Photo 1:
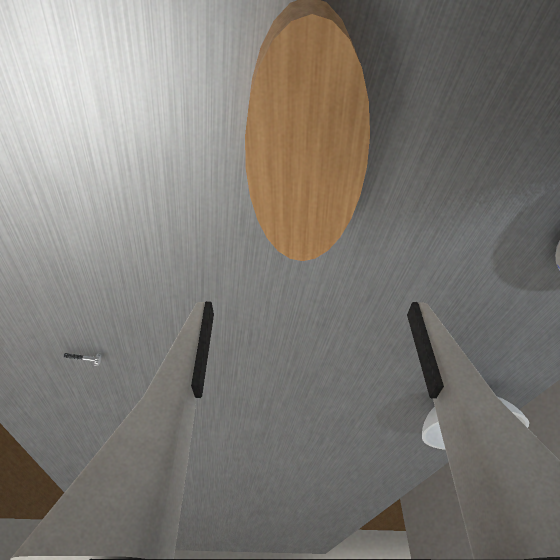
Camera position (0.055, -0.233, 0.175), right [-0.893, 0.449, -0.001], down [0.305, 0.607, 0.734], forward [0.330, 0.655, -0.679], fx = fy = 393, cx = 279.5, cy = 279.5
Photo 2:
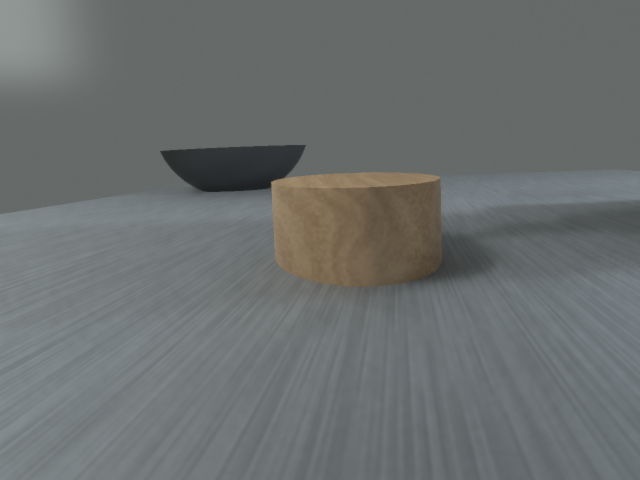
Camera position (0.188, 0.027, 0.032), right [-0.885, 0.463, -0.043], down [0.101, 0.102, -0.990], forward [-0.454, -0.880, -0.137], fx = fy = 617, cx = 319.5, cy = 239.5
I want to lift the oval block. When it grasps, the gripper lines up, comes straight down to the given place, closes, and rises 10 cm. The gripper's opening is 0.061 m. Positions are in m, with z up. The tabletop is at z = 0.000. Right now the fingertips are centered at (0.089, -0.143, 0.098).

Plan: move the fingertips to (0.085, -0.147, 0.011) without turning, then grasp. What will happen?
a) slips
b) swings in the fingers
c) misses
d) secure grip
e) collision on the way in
d

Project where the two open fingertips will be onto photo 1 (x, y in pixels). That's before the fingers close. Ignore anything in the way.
(237, 150) and (372, 151)

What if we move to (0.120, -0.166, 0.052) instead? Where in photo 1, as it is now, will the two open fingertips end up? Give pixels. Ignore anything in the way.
(124, 201) and (286, 202)

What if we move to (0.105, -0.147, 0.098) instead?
(164, 314) and (355, 315)

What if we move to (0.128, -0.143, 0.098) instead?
(117, 339) and (295, 339)

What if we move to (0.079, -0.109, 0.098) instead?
(289, 352) and (458, 352)

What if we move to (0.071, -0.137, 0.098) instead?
(272, 302) and (470, 303)

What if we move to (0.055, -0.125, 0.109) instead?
(341, 338) and (548, 338)

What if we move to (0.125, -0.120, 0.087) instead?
(173, 343) and (326, 344)
